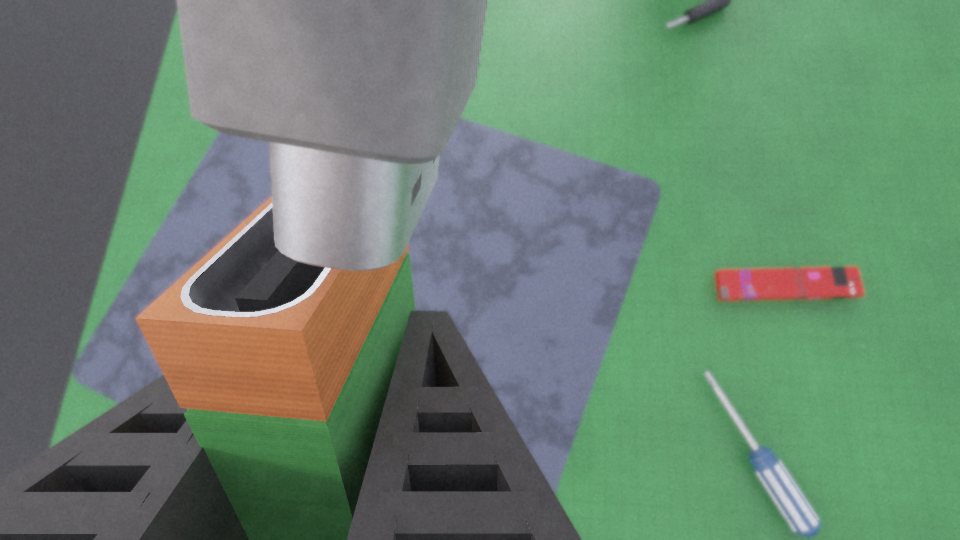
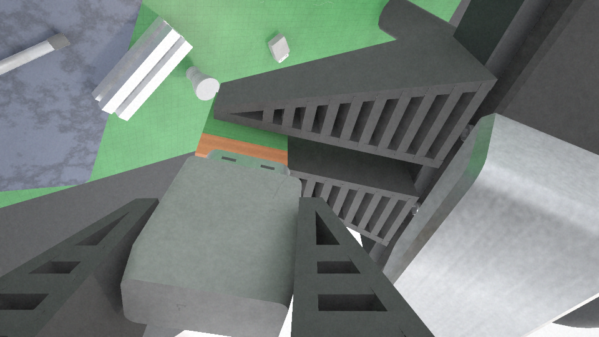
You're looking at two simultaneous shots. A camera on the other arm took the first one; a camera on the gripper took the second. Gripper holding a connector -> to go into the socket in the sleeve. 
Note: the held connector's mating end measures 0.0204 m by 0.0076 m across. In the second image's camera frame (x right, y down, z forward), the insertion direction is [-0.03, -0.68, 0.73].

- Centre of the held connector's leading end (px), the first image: x=371, y=203
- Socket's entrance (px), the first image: x=299, y=231
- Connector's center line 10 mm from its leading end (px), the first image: x=378, y=58
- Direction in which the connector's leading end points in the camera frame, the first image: [-0.15, 0.87, 0.48]
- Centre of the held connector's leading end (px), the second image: x=248, y=168
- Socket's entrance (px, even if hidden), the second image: x=239, y=176
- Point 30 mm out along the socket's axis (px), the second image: x=220, y=284
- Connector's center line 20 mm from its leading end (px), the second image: x=231, y=226
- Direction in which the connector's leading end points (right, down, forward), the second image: [0.02, -0.55, 0.84]
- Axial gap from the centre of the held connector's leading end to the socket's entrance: 3.6 mm
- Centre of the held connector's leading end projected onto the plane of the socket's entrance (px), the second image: x=249, y=158
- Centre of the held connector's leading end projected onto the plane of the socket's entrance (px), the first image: x=377, y=245

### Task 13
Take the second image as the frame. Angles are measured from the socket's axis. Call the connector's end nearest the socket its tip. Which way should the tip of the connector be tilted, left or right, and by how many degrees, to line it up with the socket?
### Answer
Left, 4.9 degrees

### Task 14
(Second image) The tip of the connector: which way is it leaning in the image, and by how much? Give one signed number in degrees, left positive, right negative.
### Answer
-4.9°

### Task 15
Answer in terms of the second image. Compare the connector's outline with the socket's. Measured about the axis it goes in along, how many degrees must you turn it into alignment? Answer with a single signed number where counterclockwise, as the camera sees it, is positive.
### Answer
-3.1 degrees

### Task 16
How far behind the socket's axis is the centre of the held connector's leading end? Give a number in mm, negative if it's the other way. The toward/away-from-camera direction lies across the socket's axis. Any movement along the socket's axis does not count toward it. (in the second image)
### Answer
-6.9

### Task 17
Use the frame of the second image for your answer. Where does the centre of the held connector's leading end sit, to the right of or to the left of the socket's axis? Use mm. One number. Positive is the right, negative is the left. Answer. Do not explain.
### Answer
1.9

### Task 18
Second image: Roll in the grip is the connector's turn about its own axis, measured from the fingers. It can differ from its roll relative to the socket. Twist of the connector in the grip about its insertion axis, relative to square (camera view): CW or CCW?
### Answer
CW

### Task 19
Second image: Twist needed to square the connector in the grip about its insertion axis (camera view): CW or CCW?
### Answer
CCW

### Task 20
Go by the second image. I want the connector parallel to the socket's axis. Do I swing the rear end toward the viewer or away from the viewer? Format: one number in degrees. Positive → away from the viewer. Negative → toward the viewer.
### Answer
9.0

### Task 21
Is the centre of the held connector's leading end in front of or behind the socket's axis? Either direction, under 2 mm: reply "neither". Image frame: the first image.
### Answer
In front

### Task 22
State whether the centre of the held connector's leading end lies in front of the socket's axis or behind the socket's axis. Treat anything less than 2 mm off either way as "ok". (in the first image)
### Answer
In front
